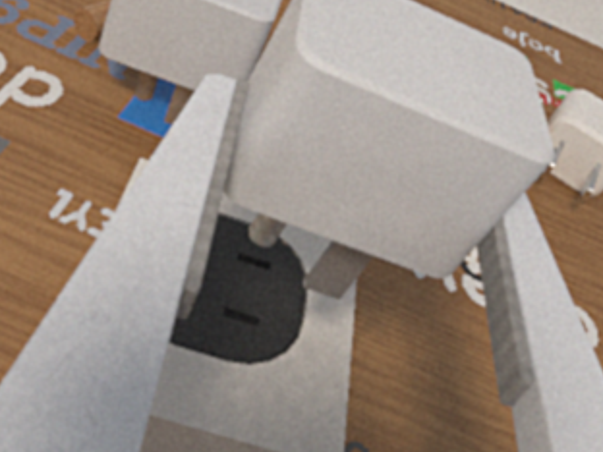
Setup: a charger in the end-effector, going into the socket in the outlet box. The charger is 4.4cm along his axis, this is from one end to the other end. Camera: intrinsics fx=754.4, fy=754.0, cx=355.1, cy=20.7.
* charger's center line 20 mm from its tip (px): x=350, y=168
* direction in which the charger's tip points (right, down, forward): [-0.45, 0.74, 0.49]
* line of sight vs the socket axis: 40 deg
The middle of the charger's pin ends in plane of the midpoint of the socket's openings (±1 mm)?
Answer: no
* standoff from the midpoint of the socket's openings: 22.3 mm
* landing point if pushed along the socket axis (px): x=252, y=329
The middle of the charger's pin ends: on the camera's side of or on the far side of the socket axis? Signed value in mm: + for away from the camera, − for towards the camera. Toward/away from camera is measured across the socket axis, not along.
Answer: -6.5
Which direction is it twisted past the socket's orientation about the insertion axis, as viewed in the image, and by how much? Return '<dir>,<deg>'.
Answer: counterclockwise,2
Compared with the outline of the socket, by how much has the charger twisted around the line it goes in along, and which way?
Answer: Anticlockwise, 2°.
